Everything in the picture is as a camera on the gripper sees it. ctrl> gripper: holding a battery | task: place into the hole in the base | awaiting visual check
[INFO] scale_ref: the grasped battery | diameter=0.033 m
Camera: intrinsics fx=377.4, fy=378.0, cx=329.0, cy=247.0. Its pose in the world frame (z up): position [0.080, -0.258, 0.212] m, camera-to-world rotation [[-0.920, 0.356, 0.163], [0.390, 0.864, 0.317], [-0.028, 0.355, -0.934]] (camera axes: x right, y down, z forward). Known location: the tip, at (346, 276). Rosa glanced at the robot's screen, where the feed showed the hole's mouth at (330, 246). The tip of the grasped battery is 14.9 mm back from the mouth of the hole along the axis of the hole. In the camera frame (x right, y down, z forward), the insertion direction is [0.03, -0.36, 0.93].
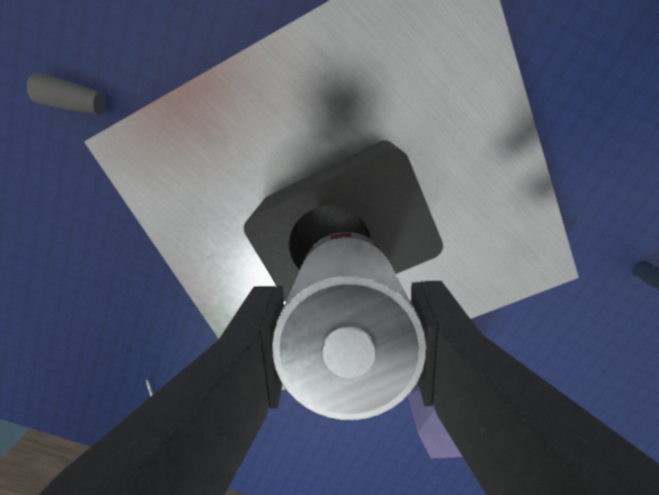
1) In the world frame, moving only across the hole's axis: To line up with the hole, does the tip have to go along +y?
no

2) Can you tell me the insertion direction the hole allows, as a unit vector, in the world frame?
[0.00, 0.00, -1.00]

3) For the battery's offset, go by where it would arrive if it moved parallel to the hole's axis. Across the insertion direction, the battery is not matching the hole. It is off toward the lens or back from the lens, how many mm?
Back from the lens, 6.1 mm.

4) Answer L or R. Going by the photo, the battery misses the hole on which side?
R

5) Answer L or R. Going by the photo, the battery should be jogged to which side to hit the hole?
L

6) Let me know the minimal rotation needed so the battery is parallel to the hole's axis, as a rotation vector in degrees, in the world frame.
[-9, 3, 0]

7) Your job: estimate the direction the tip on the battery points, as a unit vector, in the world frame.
[0.06, 0.16, -0.99]

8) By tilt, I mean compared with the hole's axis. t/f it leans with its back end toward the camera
true

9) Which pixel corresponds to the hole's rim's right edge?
(371, 247)

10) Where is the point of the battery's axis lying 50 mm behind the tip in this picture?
(348, 330)

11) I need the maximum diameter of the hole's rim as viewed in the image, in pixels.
83 px

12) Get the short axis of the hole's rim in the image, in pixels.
77 px

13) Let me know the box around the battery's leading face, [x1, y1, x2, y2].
[302, 232, 390, 317]

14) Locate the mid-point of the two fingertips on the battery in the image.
(347, 318)

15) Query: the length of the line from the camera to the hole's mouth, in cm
15.2 cm

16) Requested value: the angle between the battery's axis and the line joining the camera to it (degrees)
15 degrees

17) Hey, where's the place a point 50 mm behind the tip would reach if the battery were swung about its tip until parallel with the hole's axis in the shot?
(348, 362)

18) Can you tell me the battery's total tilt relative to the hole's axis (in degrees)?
10 degrees

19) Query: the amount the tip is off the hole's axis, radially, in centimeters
0.88 cm
